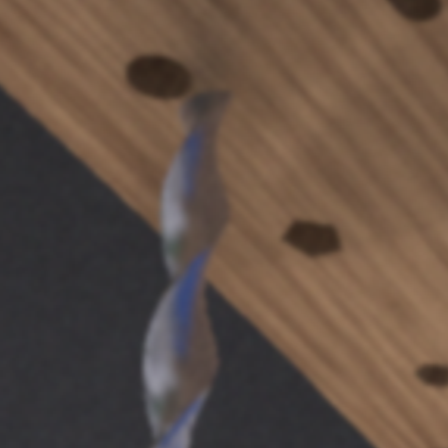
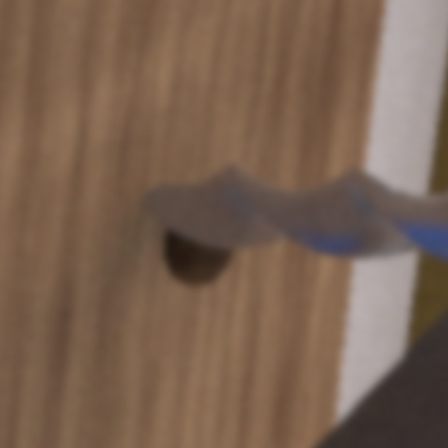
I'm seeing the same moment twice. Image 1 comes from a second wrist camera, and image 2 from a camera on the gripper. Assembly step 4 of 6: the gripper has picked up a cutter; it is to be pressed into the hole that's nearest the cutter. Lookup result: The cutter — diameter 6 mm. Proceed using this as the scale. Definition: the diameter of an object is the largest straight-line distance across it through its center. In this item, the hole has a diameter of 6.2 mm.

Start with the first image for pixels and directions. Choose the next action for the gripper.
Tilt the cutter's tail end 5° to the left and 4° toward the viewer, pivoting on its leading end. Shift the cutter 4.5 mm to the left. Then slide it straight in.
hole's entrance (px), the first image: (159, 77)
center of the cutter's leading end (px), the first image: (205, 102)
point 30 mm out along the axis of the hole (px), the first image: (96, 350)
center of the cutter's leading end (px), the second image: (178, 202)
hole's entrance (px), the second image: (198, 245)
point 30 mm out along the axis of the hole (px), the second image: (446, 317)
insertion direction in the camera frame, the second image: [-0.70, -0.09, 0.70]
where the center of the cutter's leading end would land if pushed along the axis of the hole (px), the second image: (167, 199)
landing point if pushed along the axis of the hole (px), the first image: (208, 89)
